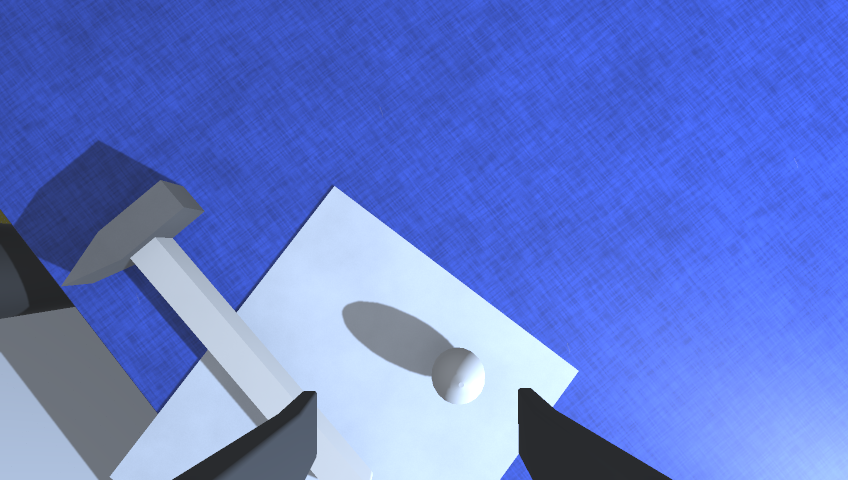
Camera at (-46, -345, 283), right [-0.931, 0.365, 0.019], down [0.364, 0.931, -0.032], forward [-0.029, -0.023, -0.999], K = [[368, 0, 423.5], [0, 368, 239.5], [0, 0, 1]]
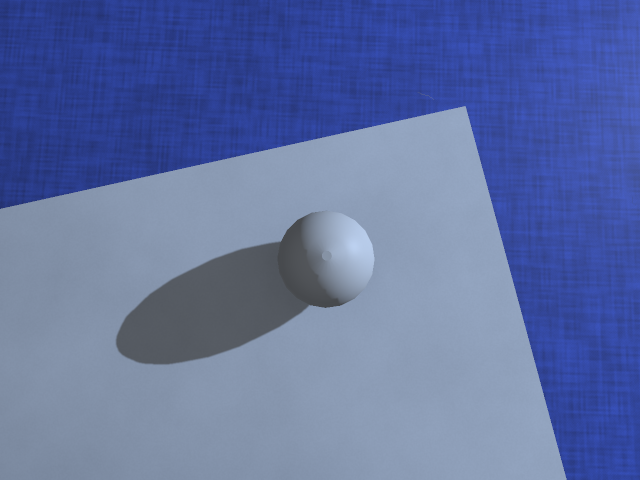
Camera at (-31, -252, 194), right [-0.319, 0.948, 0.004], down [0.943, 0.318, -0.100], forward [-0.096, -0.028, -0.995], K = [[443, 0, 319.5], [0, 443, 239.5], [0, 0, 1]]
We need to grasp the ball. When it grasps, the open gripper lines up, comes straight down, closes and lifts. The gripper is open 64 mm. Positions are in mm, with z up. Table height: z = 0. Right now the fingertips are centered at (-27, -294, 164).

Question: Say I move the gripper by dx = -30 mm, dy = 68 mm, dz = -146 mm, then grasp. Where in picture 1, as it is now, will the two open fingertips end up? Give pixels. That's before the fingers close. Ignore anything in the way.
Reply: (446, 401) and (536, 400)

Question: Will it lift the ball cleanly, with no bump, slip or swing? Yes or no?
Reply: No

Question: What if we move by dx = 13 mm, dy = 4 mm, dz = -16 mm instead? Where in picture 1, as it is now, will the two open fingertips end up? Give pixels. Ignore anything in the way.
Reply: (298, 429) and (476, 426)

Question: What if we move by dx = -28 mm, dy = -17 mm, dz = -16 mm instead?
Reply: (385, 330) and (560, 328)
